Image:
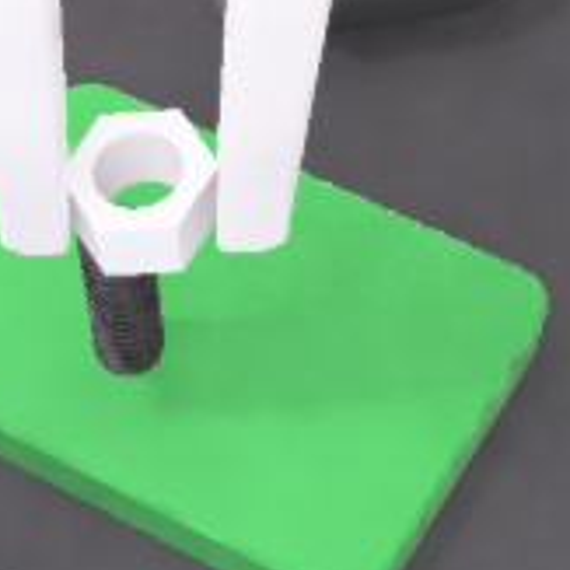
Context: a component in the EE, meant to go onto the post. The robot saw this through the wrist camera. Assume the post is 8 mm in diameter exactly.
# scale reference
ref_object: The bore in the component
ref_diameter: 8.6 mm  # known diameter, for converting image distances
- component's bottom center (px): x=145, y=218
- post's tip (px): x=114, y=234
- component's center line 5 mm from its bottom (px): x=140, y=183
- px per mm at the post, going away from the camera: 8.3
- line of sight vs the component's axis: 39°
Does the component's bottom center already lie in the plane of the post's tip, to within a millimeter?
no
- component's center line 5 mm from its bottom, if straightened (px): x=142, y=182
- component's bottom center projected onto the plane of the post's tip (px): x=149, y=250
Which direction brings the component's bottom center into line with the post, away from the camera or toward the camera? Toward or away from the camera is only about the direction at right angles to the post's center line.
away
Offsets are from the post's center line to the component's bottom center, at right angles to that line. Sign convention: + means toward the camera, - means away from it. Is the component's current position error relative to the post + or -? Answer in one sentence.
The error is +.
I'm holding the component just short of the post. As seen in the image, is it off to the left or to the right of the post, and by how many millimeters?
To the right, 3 mm
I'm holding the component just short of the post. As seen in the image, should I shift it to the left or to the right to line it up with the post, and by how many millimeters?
To the left, 3 mm
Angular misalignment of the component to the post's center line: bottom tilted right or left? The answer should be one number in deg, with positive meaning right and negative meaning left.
2
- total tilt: 2°
